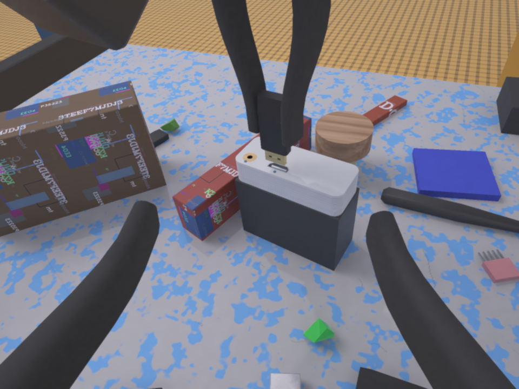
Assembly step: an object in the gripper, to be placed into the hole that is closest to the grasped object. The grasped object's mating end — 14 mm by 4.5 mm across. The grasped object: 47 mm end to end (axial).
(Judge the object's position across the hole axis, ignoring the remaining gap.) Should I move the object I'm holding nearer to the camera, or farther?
I should move it farther.
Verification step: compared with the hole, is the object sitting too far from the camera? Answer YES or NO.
NO
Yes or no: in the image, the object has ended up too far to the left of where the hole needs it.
Yes
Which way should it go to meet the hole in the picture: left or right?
Right
